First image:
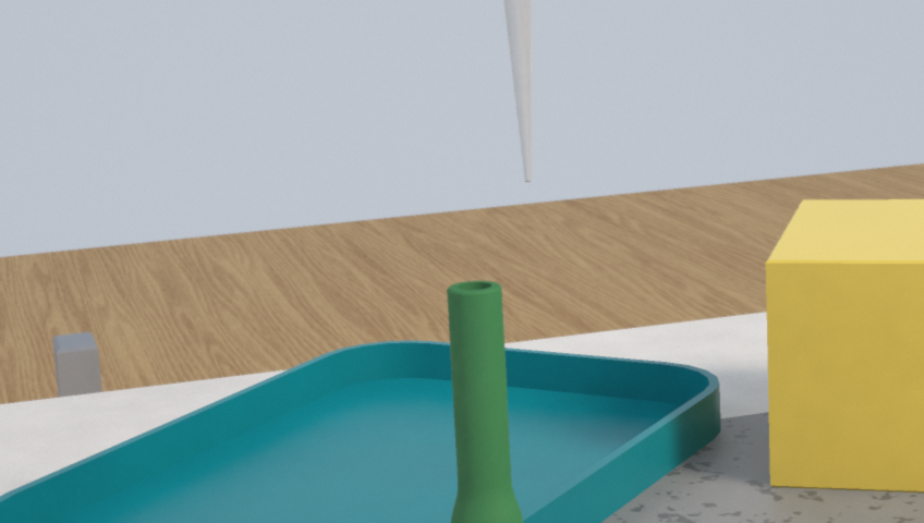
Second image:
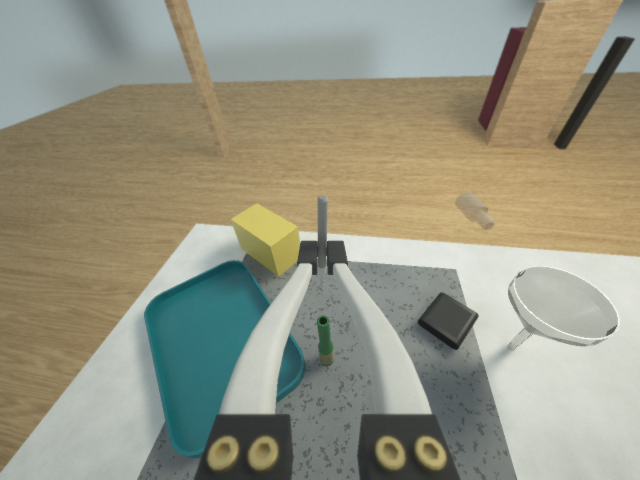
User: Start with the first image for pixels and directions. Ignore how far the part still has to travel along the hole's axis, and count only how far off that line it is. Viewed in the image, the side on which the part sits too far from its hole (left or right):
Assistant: Right

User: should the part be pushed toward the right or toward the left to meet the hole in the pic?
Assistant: toward the left

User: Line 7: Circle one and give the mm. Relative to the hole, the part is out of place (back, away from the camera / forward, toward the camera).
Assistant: Back, away from the camera, 5 mm

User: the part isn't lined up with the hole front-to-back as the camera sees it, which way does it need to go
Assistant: forward, toward the camera

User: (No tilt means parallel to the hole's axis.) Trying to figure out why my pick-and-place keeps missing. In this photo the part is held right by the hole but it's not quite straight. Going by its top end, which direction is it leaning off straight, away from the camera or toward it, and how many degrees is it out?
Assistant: Toward the camera, 4°

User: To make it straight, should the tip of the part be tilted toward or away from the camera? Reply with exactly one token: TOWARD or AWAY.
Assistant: TOWARD
